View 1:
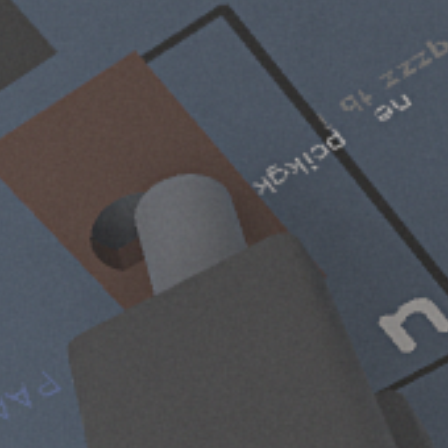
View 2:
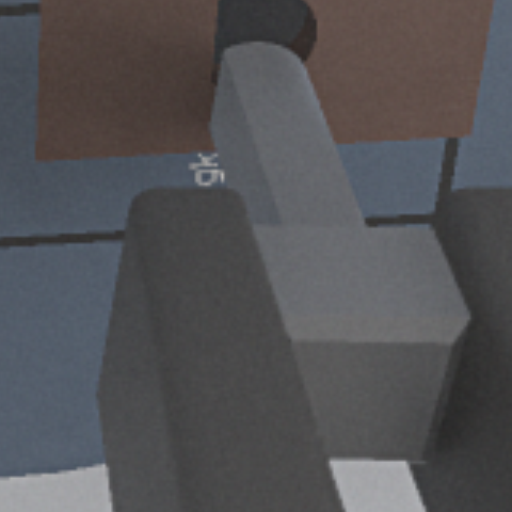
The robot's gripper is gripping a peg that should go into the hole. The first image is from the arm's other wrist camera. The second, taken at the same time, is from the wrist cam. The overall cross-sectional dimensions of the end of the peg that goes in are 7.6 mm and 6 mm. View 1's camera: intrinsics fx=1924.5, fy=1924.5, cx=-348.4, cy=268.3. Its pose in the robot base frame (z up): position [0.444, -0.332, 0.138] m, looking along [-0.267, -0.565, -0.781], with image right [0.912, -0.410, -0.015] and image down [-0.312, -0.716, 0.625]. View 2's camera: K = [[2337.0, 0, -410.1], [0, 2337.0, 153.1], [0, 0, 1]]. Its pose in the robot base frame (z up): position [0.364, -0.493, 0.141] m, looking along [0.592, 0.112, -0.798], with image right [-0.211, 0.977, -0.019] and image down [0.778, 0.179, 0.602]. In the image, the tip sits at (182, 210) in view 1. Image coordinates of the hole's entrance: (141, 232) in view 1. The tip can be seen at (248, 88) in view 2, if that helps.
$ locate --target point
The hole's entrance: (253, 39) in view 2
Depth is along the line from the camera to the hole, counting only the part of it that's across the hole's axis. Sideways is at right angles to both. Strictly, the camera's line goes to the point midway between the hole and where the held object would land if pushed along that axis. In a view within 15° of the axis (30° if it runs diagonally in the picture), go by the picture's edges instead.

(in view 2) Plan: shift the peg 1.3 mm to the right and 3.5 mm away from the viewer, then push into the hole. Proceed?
Not yet. That move goes the wrong way. Twist the peg 5 deg anticlockwise, as seen from its rear end. Move the peg 1.3 mm to the right and 3.5 mm toward the viewer. Then guide it straight in.
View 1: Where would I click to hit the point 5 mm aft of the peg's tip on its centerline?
(194, 250)
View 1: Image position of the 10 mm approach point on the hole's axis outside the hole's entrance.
(165, 311)
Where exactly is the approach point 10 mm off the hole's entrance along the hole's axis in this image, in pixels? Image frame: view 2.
(286, 130)
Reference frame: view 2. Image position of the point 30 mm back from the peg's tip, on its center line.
(353, 391)
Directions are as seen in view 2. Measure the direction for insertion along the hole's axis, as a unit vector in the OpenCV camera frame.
[0.02, -0.60, 0.80]
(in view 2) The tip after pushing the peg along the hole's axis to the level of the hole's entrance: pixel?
(247, 86)
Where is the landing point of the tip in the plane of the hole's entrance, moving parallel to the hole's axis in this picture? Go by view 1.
(182, 208)
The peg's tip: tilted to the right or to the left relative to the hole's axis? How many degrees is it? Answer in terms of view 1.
right, 1 deg
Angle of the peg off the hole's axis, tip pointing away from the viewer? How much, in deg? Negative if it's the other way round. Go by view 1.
-1
